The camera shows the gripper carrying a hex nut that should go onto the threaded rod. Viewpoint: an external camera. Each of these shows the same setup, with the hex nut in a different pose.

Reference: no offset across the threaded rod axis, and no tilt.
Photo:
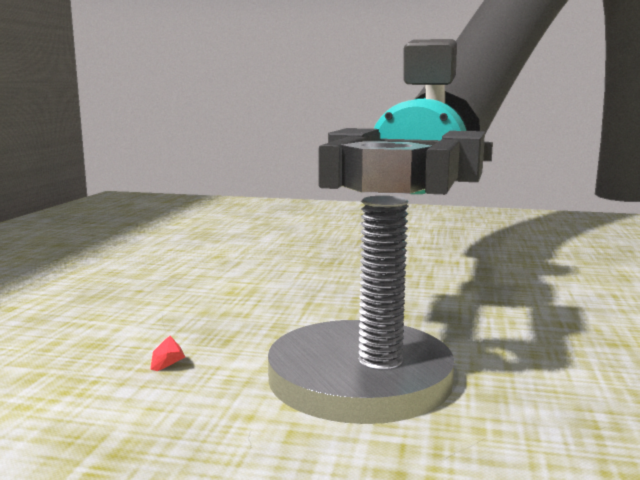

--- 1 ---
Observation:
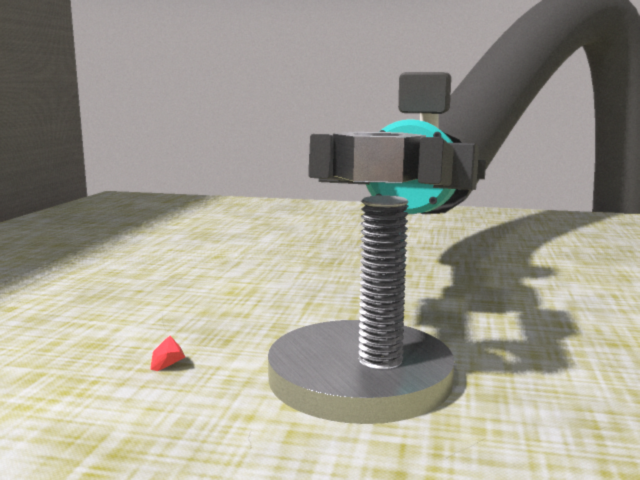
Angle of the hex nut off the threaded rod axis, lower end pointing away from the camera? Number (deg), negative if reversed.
-1
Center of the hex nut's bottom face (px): (377, 176)
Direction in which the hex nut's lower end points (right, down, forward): [-0.01, 0.97, 0.22]
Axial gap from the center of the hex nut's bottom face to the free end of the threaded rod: 11.7 mm

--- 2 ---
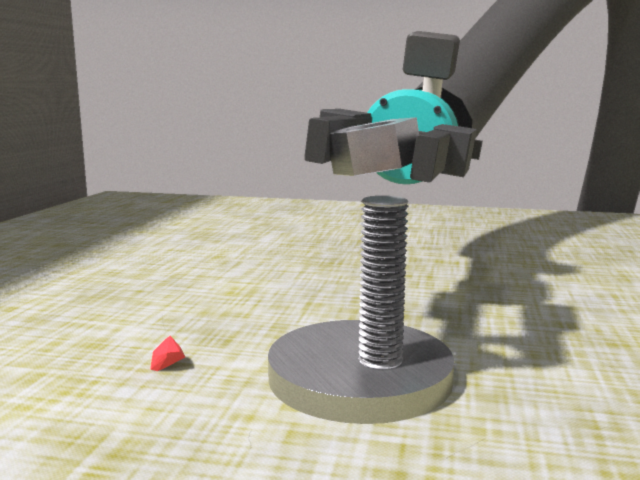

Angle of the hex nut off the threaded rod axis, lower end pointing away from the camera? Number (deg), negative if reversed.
0
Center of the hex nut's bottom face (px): (377, 166)
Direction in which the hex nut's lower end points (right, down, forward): [0.18, 0.96, 0.22]
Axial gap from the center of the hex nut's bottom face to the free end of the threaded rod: 15.8 mm

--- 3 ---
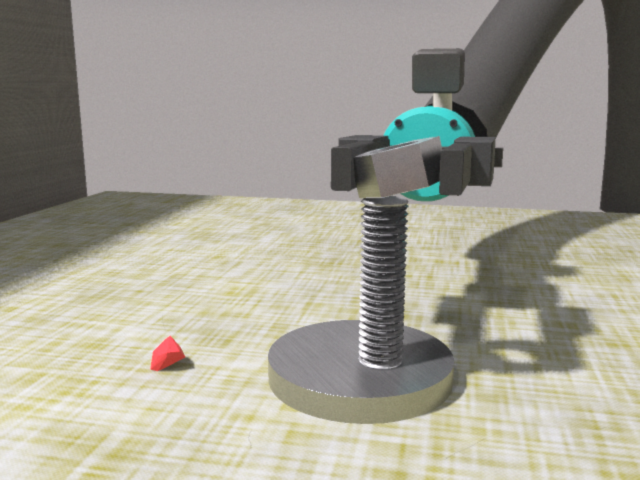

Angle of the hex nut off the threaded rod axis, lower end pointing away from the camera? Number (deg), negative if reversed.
-3
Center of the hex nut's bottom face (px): (403, 187)
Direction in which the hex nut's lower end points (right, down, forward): [0.24, 0.96, 0.16]
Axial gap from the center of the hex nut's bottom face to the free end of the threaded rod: 6.0 mm
